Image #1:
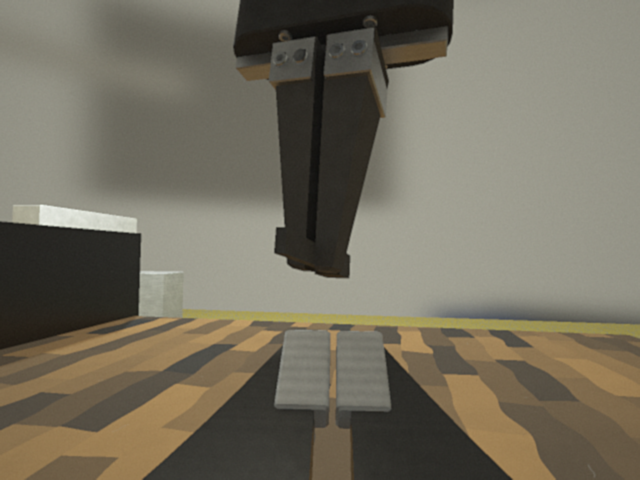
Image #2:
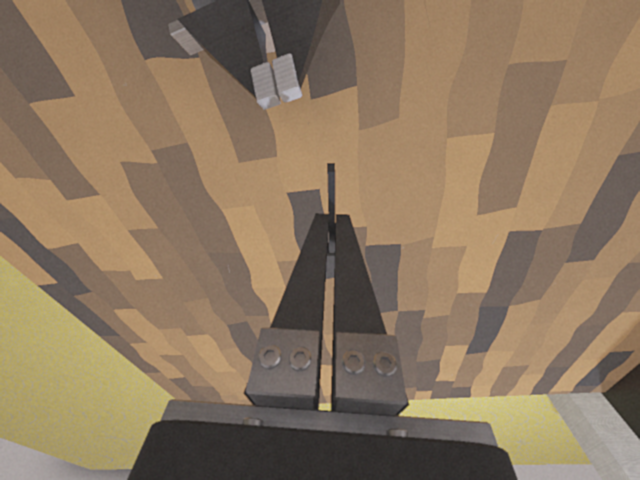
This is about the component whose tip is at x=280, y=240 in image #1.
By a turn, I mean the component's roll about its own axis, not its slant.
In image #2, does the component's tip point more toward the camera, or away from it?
toward
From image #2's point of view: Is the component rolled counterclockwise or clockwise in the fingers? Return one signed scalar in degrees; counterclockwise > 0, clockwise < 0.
2
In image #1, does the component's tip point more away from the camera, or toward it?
toward
